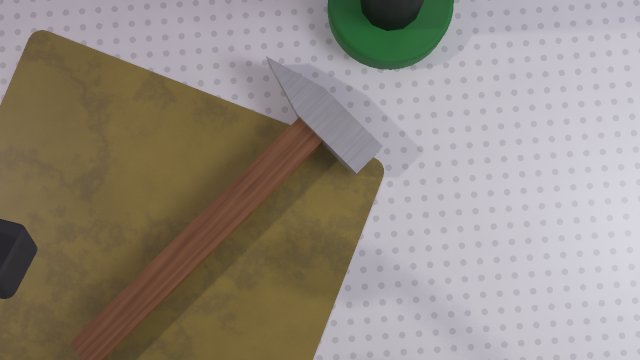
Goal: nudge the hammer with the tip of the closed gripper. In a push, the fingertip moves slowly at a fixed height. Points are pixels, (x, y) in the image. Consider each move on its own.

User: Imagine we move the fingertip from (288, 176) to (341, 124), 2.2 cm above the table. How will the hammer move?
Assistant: It slides, and turns counterclockwise by about 20° (seen from above).

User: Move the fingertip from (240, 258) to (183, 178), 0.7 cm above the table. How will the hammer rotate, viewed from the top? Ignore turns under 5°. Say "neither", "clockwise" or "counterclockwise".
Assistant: clockwise

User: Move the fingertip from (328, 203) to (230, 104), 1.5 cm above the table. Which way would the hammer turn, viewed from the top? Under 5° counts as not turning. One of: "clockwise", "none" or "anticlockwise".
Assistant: clockwise
